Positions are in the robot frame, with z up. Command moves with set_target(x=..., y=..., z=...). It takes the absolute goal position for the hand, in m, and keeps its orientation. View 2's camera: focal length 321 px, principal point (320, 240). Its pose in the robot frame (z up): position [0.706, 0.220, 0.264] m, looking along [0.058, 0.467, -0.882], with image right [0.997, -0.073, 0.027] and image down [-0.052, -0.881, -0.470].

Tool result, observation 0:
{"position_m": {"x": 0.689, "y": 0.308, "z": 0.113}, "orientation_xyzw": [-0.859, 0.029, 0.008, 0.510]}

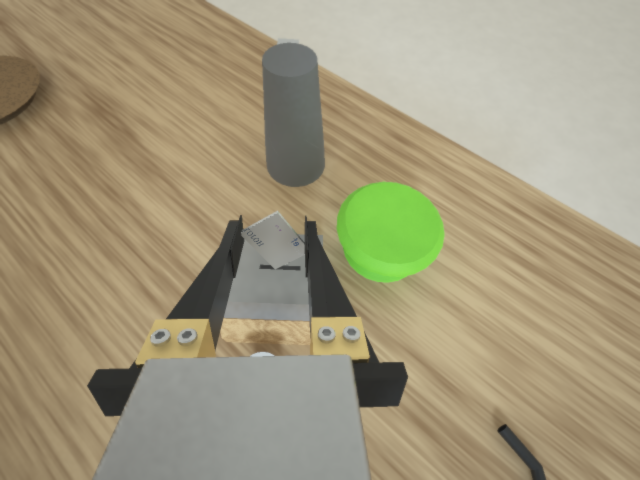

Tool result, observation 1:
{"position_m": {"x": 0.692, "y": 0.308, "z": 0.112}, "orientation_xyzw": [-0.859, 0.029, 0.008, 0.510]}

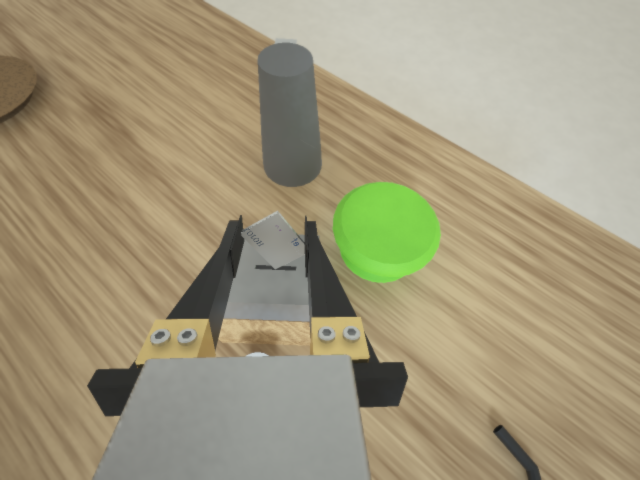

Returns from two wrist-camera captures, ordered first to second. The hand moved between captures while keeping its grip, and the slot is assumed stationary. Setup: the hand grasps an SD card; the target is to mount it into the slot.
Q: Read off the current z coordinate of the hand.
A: 0.112 m
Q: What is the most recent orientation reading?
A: [-0.859, 0.029, 0.008, 0.510]
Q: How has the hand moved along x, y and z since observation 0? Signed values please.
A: {"x": 0.003, "y": 0.000, "z": -0.001}
